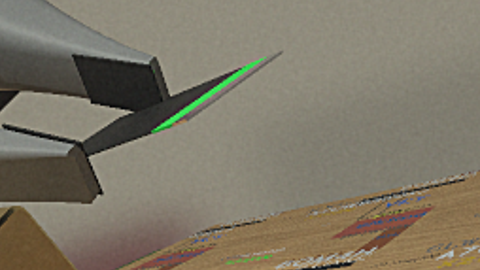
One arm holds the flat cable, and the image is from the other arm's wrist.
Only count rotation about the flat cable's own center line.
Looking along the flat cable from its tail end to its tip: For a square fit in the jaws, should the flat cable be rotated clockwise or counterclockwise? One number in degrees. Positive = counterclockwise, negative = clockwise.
-13

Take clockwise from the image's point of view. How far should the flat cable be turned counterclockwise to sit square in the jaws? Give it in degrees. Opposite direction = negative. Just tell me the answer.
13

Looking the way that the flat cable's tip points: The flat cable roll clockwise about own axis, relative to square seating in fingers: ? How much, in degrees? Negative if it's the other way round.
-13

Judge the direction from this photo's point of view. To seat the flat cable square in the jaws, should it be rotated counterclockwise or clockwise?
counterclockwise
